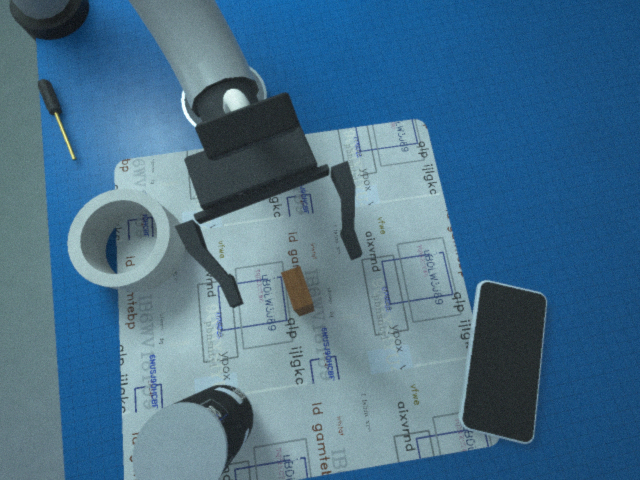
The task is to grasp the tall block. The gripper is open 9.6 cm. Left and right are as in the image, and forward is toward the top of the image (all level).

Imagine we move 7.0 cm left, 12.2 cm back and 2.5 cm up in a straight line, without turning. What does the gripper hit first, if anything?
The can
